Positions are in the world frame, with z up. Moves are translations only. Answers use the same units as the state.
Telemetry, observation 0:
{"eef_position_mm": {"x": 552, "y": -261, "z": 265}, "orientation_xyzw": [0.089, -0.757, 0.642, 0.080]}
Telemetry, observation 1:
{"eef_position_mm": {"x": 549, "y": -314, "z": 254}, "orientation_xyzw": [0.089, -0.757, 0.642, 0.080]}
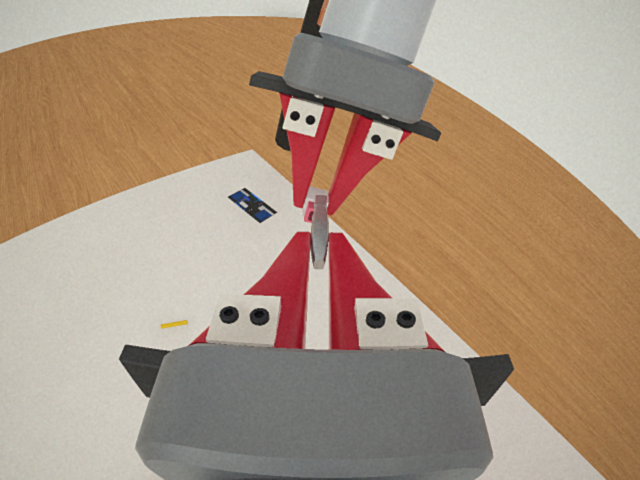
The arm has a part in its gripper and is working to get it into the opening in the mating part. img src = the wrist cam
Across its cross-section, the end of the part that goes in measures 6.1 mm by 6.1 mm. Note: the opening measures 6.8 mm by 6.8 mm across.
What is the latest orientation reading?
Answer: [0.089, -0.757, 0.642, 0.080]
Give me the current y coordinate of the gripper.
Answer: -314 mm
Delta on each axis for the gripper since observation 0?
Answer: {"x": -3, "y": -53, "z": -11}
